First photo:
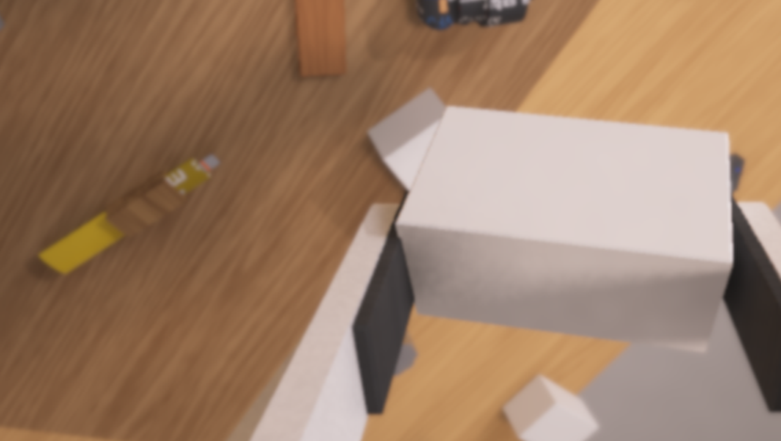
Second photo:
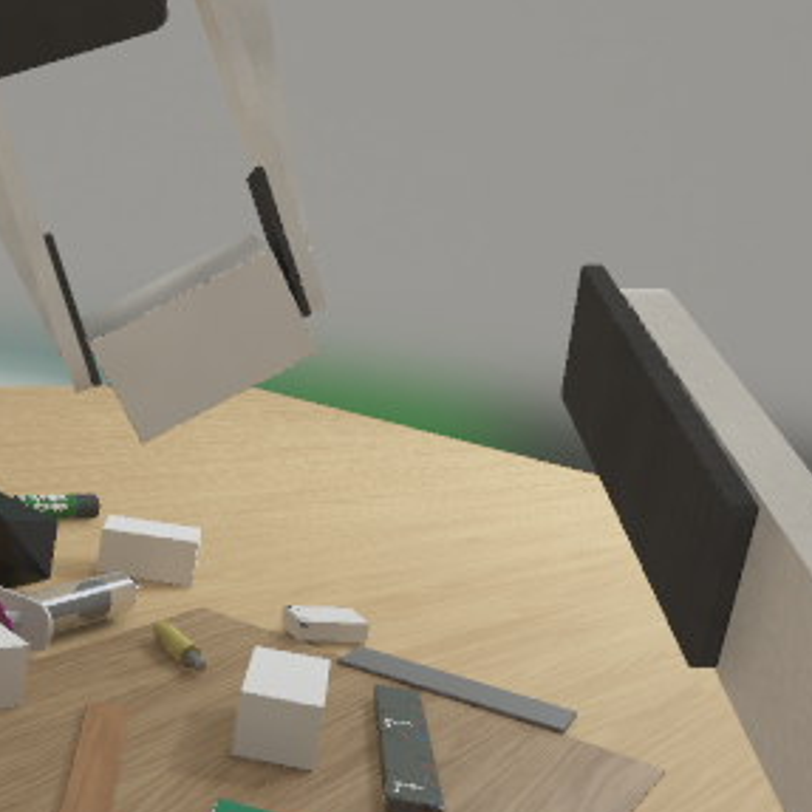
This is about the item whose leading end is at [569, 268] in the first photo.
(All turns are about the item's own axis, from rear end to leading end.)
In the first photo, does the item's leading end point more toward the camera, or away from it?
away
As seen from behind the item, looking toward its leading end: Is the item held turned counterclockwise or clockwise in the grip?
clockwise
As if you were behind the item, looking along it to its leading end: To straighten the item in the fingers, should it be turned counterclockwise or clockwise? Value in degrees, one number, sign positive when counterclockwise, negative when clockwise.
10
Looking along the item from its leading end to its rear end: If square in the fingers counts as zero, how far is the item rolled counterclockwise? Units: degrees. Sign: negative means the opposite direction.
10
